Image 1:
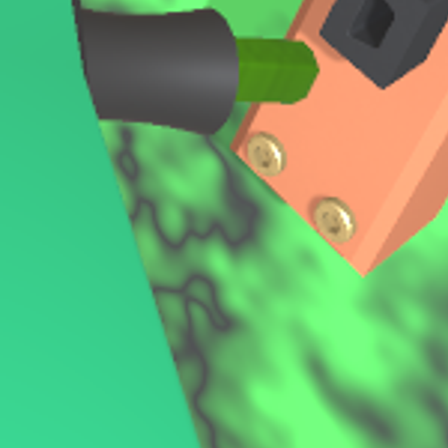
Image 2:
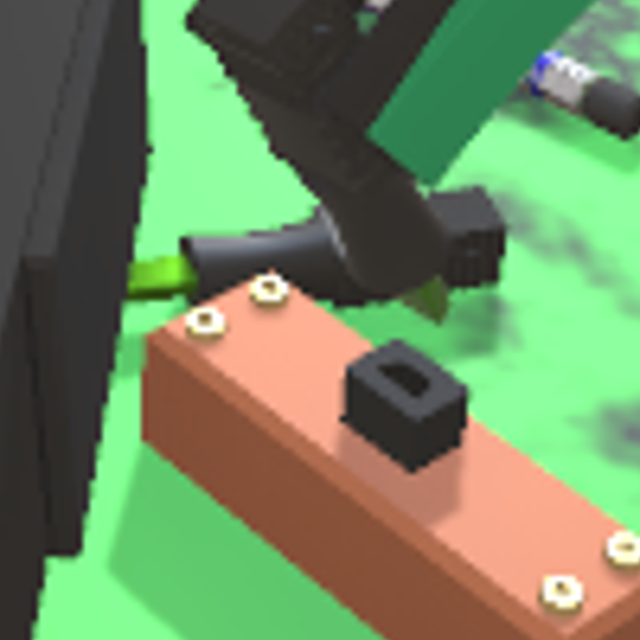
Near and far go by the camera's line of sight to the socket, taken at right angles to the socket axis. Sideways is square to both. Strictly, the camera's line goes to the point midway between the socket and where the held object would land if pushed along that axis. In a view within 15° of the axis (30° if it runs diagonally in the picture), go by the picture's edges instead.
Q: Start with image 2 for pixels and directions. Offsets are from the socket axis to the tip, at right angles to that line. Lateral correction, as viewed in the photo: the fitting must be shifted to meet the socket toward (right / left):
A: Left
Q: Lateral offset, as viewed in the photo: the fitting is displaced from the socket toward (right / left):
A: Right
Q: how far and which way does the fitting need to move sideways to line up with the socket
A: 2 mm left
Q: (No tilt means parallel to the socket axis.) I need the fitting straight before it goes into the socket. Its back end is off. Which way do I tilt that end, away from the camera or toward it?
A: Away from the camera.
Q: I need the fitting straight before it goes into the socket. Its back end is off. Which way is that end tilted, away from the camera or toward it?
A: Toward the camera.
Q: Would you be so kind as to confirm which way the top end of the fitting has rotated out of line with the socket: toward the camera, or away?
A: Toward
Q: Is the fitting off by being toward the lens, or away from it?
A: Toward the lens, 1 mm.
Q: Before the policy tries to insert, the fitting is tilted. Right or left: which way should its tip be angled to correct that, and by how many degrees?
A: Left, 20 degrees
